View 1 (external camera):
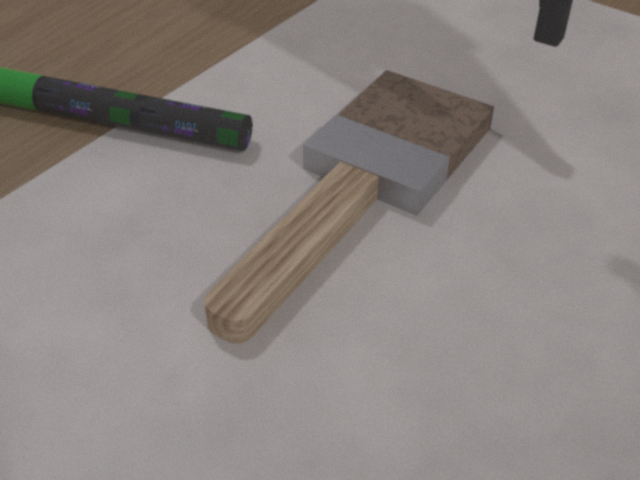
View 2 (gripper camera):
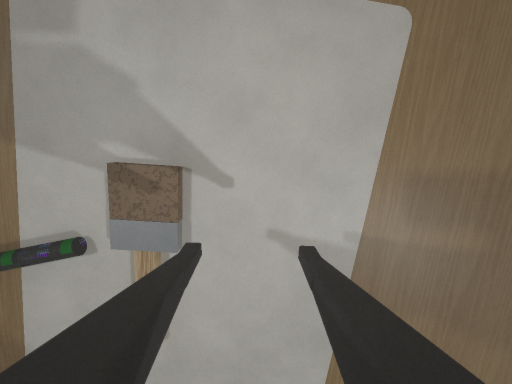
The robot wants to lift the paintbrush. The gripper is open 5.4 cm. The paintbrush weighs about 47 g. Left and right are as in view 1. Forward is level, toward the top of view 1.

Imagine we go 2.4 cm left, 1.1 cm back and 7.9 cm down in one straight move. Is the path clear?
No.
